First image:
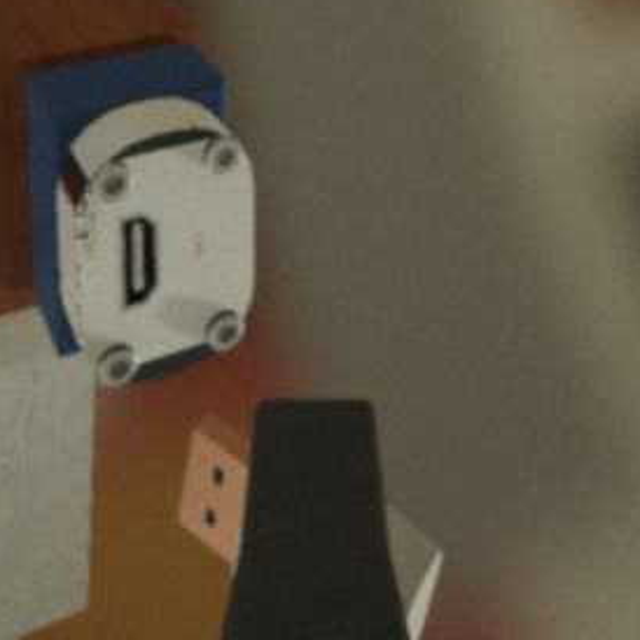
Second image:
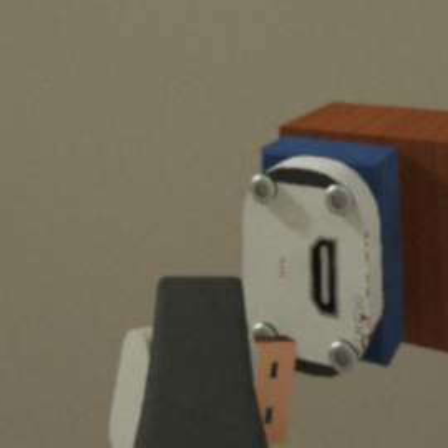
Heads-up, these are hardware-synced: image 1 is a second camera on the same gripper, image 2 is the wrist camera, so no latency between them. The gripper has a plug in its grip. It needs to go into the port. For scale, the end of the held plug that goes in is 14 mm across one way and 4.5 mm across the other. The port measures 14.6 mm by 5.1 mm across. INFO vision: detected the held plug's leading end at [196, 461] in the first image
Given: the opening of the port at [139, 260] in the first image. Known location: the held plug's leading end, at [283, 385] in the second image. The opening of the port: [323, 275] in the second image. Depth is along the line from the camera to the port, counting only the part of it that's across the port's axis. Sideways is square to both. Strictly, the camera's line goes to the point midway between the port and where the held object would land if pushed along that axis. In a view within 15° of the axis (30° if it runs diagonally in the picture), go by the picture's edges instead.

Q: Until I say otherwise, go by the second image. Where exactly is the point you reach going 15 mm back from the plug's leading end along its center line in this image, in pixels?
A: [206, 389]

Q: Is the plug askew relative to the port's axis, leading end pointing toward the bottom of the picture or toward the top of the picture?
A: down

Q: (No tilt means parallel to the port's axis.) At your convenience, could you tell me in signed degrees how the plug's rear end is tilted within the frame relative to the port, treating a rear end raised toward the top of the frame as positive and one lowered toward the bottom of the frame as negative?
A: +11.8°

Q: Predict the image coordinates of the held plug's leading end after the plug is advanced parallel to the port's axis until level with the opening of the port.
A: [355, 291]

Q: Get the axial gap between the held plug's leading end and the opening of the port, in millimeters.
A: 42.5

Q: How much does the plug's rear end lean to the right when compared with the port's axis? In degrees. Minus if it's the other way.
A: -30.9

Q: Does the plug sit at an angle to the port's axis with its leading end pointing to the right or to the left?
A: right

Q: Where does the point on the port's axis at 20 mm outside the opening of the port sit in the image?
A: [291, 311]

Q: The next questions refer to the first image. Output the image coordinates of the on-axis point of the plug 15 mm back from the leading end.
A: [305, 541]

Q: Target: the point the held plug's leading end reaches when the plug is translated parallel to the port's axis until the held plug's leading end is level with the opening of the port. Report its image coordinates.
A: [94, 261]

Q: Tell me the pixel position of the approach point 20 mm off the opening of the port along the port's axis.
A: [185, 338]

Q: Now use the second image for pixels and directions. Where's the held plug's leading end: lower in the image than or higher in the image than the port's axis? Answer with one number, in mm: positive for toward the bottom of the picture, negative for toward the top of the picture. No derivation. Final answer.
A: +1.9

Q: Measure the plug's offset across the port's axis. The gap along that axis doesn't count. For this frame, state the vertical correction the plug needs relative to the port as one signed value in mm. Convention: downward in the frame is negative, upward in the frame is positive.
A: +1.9 mm

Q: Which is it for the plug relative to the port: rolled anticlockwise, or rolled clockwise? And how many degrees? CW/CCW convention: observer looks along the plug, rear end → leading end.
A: 2.1 degrees clockwise

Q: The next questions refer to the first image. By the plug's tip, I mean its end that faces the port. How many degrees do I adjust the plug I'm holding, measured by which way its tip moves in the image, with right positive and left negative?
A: 23.5°

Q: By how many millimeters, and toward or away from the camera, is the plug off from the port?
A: 4.4 mm toward the camera.
